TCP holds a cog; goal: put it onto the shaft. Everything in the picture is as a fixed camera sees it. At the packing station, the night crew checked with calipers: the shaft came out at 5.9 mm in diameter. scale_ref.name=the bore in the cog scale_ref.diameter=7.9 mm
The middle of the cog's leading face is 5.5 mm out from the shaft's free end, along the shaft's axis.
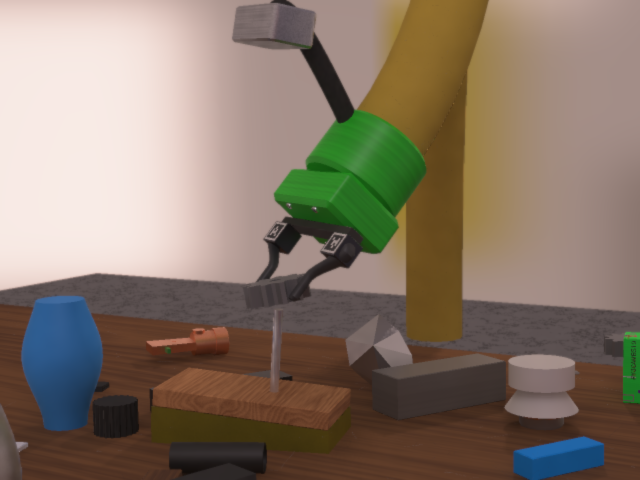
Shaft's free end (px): (278, 309)
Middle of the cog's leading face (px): (279, 301)
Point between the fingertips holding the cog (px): (273, 294)
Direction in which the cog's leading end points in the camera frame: [0.18, 0.98, 0.07]
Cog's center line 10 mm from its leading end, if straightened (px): (280, 286)
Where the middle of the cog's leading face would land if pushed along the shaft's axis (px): (278, 309)
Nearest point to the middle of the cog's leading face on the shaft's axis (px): (279, 301)
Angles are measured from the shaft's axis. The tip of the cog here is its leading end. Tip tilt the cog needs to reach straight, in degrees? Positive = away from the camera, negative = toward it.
+4°
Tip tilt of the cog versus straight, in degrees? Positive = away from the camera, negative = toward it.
-4°
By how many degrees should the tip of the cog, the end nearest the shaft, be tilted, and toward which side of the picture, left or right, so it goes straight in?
14° to the left
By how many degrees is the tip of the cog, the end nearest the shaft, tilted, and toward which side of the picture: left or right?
14° to the right
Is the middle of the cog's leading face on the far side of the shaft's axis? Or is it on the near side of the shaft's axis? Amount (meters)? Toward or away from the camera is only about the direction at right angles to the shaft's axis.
Can't tell exactly from this view: probably between 0.0100 m to the near side and 0.0050 m to the far side. A closer look or another angle would help.
